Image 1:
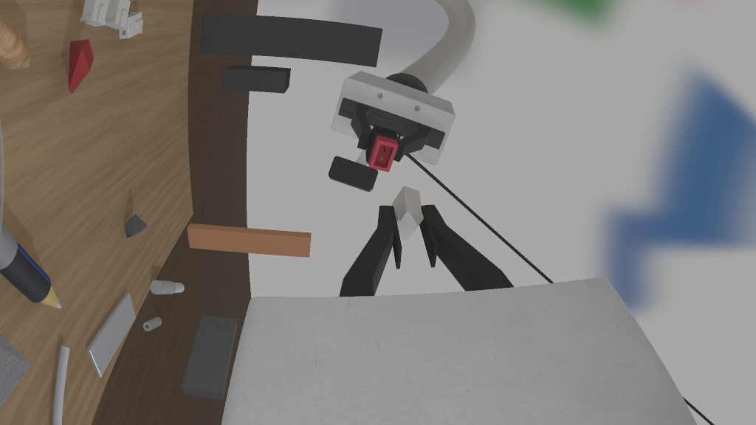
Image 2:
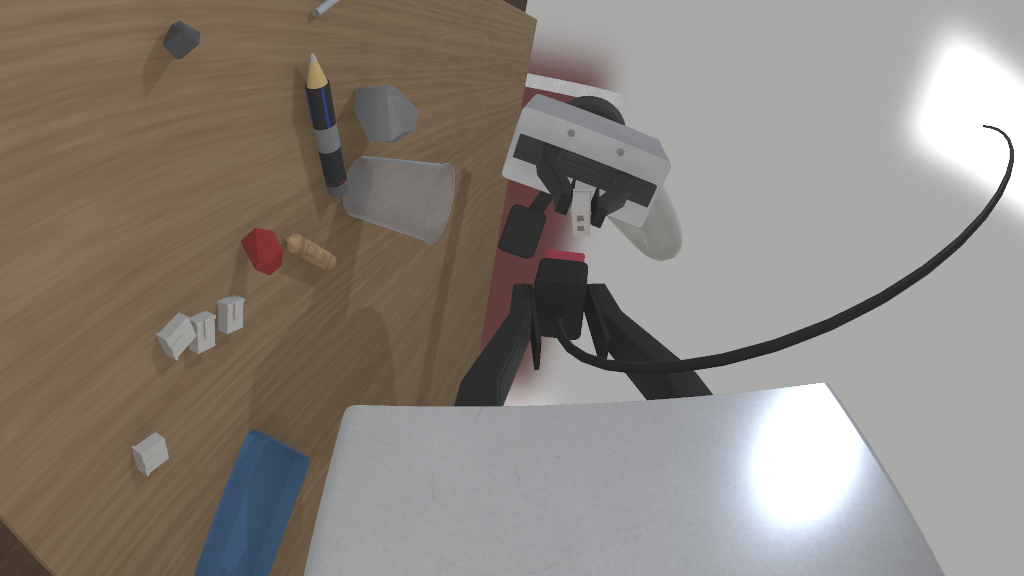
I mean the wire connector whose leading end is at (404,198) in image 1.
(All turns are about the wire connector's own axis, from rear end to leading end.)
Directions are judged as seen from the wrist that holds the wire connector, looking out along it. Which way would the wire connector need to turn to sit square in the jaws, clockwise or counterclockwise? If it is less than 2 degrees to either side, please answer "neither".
counterclockwise
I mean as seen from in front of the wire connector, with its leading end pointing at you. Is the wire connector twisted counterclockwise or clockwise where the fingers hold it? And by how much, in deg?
23 degrees counterclockwise
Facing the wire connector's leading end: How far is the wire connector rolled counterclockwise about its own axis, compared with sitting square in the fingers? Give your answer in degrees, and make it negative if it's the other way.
23
